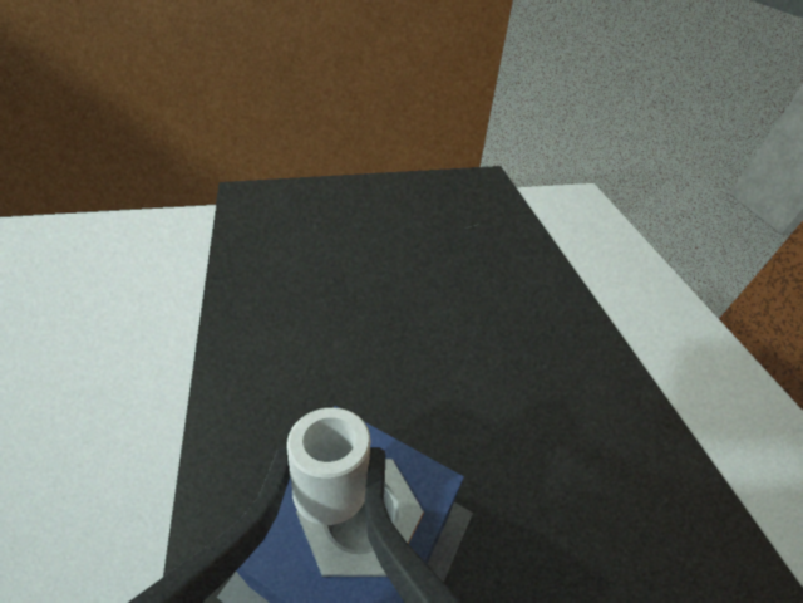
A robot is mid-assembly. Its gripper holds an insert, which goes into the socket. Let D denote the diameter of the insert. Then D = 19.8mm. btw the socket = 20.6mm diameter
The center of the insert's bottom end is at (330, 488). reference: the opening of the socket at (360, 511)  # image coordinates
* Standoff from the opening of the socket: 18.1 mm
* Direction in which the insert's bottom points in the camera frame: [-0.08, 0.80, 0.59]
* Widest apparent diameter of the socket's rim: 73 px
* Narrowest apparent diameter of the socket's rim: 68 px
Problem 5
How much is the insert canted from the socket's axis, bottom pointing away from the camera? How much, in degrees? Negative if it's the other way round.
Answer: -8.9
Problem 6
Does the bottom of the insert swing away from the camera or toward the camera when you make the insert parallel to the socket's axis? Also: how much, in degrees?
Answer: Away, 8.9°
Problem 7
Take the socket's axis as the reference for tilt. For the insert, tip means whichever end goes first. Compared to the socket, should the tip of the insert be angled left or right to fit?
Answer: Right.
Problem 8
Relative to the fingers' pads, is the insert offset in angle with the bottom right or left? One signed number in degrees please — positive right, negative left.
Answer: -4.8
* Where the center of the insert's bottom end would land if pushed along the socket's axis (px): (334, 512)
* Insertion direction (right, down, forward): [-0.05, 0.70, 0.72]
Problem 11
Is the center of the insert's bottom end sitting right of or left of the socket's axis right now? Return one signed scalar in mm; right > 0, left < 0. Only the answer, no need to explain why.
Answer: -7.8
